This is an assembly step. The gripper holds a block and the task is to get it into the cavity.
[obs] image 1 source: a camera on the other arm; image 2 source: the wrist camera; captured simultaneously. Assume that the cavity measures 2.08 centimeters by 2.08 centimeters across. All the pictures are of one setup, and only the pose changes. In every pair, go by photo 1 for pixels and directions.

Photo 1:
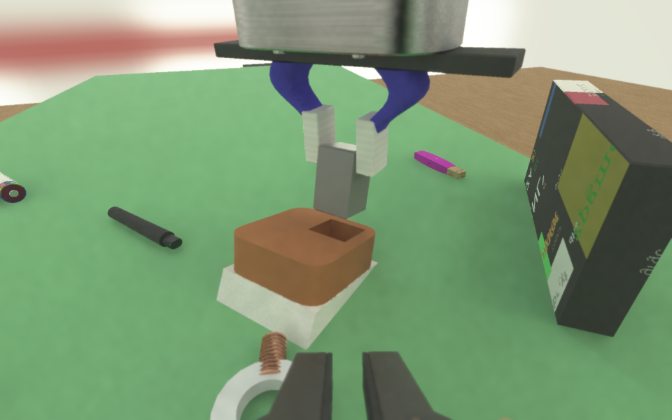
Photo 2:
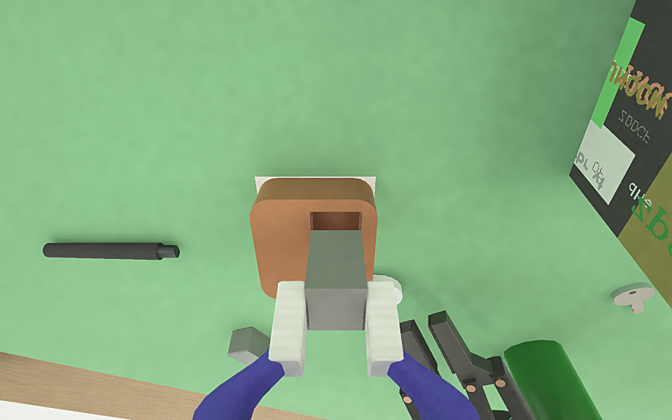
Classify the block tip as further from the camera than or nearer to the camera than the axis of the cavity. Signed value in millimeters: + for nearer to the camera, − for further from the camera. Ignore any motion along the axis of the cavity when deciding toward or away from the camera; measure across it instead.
0.0
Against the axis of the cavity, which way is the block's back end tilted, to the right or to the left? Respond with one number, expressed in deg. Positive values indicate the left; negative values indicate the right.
0.0
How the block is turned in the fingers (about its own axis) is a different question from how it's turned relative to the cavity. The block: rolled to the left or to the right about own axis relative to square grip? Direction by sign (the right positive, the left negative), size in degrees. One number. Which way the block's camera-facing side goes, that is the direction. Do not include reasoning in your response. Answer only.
0.0
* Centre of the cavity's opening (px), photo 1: (337, 229)
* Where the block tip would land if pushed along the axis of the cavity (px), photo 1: (337, 229)

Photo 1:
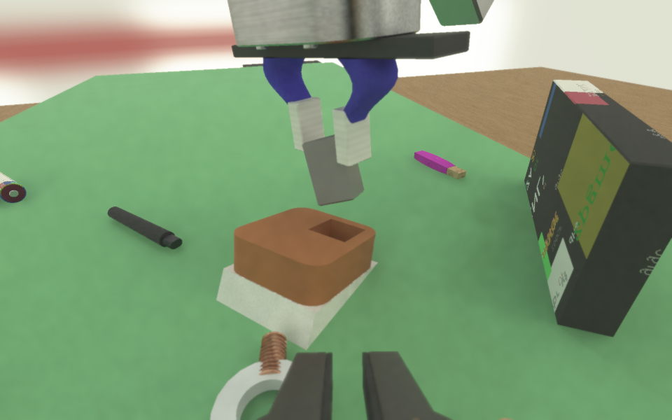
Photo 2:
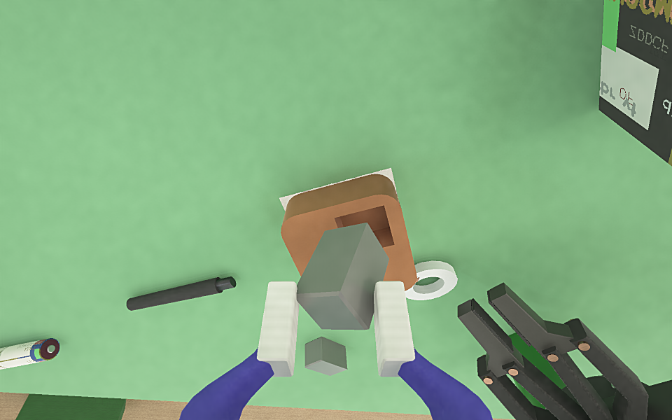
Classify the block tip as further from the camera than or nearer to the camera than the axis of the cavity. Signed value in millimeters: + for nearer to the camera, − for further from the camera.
-6.4
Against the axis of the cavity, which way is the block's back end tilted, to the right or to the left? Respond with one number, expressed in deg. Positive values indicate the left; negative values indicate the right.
20.5
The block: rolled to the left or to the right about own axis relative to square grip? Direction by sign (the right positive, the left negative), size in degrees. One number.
31.1
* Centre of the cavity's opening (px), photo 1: (337, 229)
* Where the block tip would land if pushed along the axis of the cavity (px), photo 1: (339, 225)

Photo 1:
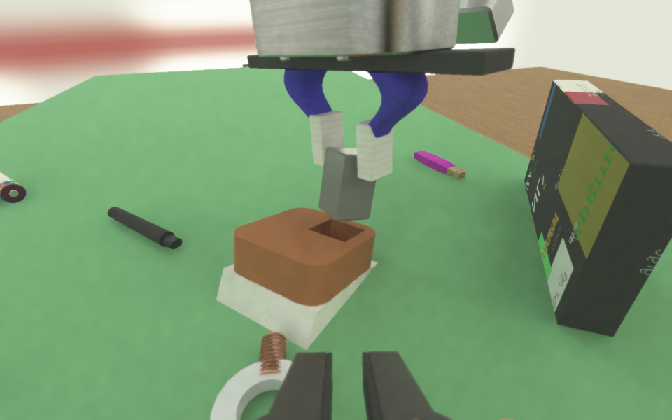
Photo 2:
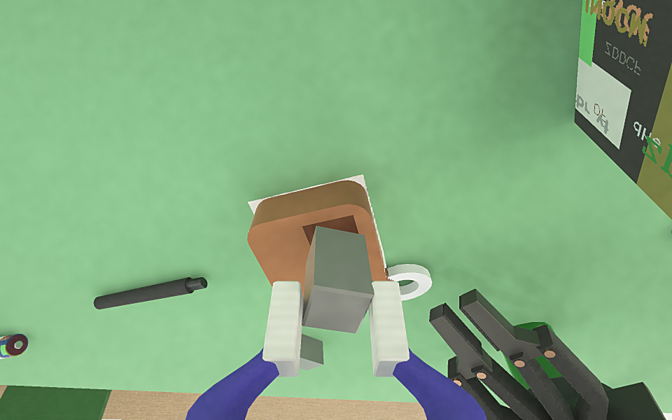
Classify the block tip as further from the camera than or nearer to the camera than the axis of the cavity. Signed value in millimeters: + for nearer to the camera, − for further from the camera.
-1.9
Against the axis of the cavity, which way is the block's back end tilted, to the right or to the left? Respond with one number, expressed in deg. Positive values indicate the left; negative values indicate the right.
-1.8
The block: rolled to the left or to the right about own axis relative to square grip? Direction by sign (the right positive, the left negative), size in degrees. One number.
-14.3
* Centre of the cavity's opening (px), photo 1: (337, 229)
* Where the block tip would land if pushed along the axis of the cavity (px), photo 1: (341, 228)

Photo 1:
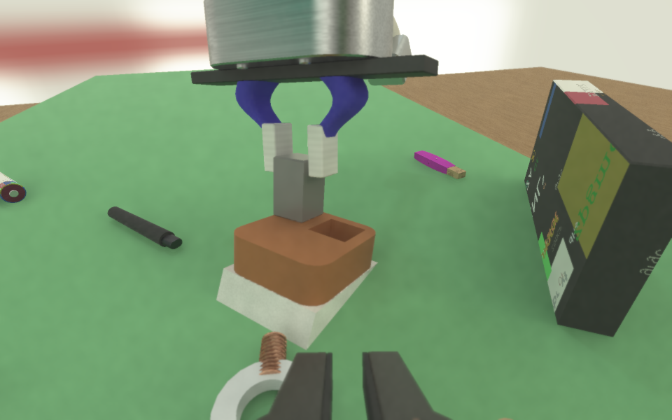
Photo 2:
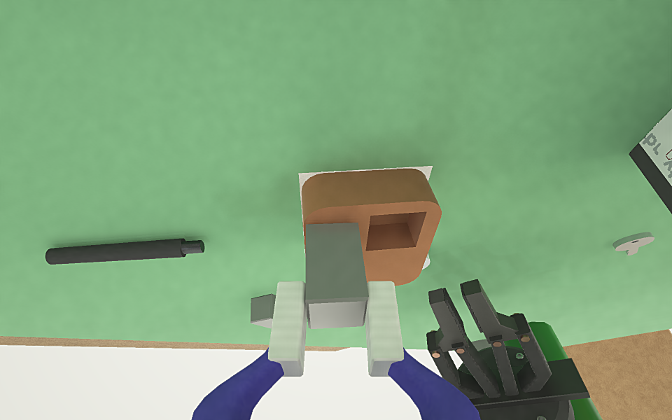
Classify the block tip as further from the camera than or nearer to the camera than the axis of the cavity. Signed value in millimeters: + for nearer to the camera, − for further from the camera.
-13.3
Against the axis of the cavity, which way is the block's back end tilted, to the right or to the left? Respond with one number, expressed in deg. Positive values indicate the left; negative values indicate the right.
2.5
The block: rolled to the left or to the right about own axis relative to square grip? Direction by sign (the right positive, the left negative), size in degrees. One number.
-0.8
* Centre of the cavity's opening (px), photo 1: (337, 229)
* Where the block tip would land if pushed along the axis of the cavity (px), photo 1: (298, 216)

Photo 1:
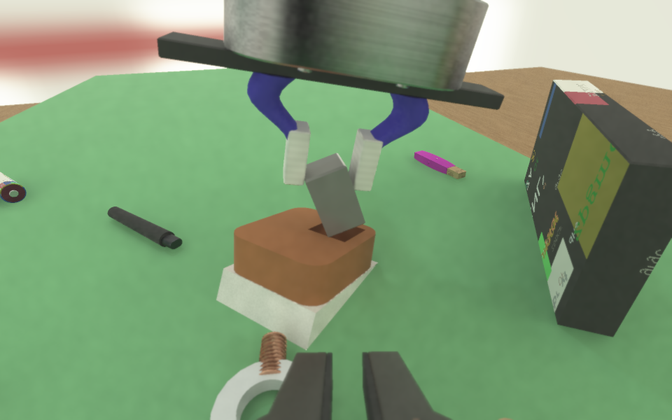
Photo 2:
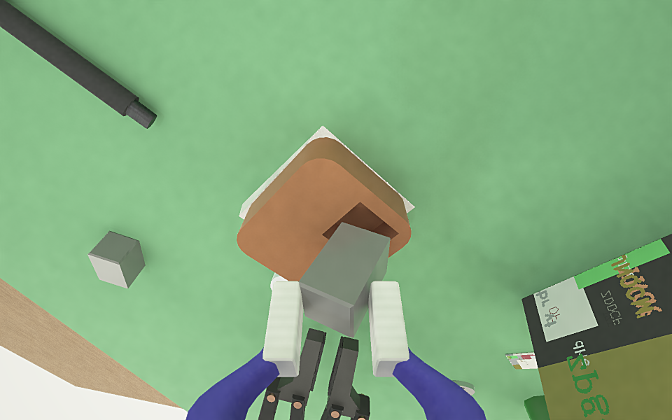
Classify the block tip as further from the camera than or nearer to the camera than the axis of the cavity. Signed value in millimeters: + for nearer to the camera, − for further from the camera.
1.2
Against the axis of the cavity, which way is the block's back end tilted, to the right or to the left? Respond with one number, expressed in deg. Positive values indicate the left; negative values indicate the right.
23.2
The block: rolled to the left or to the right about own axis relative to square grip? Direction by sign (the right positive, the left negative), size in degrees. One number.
2.1
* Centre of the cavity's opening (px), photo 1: (337, 229)
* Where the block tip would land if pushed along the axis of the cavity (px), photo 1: (342, 231)

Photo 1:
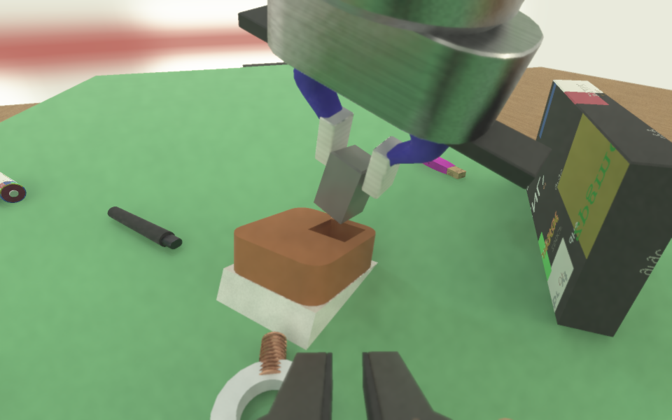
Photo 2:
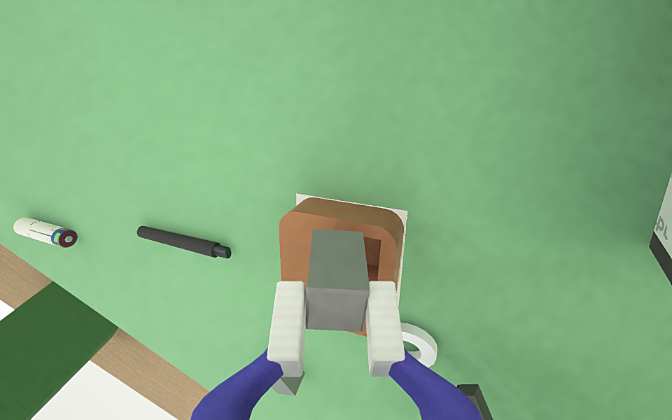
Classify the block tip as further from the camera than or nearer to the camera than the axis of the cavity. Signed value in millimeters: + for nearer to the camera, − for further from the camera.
-9.0
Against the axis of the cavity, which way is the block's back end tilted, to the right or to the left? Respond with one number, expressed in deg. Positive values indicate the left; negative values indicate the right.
-12.4
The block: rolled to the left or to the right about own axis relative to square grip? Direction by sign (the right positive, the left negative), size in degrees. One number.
-4.2
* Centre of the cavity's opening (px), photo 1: (337, 229)
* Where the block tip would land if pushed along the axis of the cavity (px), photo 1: (336, 222)
